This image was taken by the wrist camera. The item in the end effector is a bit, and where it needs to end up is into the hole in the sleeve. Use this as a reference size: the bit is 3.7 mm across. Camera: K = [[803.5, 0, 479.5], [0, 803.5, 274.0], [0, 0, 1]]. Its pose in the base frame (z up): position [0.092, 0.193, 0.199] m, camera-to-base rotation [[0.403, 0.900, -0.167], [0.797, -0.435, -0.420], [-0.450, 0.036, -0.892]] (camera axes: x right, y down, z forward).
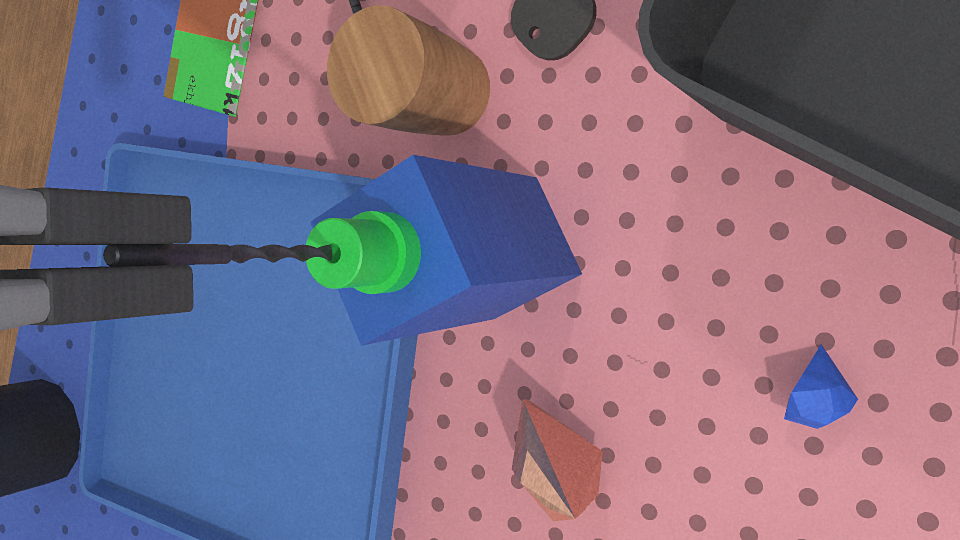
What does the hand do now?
It's lined up and straight, so push it straight in.
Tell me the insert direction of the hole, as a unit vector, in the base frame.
[0.00, 0.00, -1.00]
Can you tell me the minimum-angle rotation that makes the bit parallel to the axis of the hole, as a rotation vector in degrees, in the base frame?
[0, 0, 0]
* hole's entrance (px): [332, 253]
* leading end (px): [329, 253]
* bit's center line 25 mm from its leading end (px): [249, 253]
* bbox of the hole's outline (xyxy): [324, 243, 340, 263]
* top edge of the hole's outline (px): [331, 243]
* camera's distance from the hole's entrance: 18.2 cm
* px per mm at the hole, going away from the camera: 3.6
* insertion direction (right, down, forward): [0.45, -0.04, 0.89]
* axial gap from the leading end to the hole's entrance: 1.2 mm
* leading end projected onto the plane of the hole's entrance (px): [332, 253]
